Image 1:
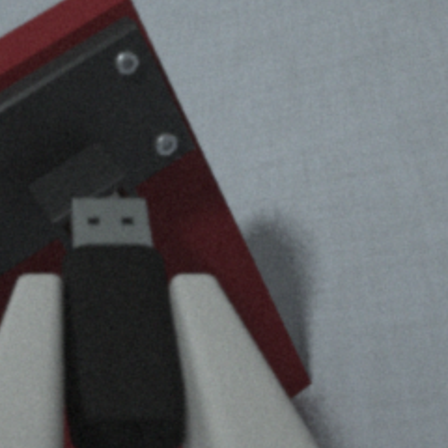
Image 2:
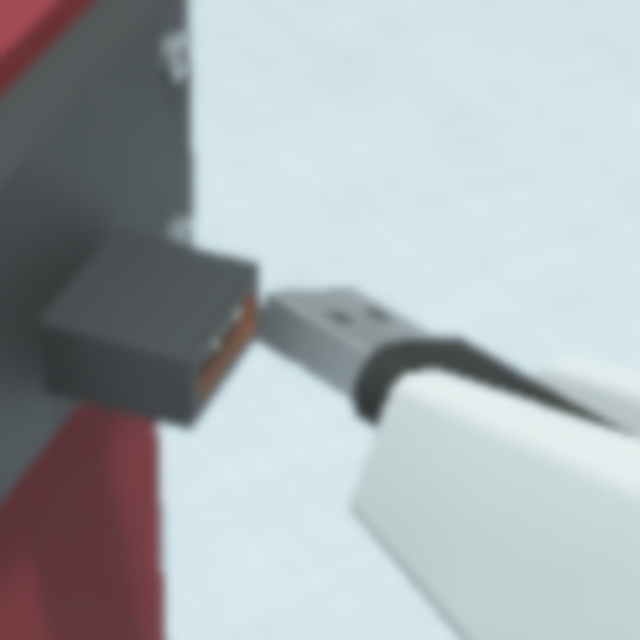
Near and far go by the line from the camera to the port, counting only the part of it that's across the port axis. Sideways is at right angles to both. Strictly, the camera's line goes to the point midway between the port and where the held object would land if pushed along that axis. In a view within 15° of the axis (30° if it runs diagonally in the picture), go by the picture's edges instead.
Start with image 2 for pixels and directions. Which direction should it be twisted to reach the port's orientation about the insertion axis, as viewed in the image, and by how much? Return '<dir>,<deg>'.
counterclockwise,25

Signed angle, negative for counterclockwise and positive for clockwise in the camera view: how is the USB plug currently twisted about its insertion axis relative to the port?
25°

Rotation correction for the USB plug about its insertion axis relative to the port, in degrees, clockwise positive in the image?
-25

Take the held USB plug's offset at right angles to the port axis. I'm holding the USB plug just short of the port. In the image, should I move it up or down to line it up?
down

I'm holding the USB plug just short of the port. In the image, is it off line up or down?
up

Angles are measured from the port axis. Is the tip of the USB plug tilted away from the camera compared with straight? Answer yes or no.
yes

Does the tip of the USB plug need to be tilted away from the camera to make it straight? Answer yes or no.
no

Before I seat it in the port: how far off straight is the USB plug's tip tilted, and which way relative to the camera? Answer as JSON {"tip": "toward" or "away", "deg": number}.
{"tip": "away", "deg": 16}

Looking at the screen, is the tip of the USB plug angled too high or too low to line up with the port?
Too high

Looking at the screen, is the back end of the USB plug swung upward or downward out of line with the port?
downward

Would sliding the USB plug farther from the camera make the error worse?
No

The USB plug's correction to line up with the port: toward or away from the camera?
Away
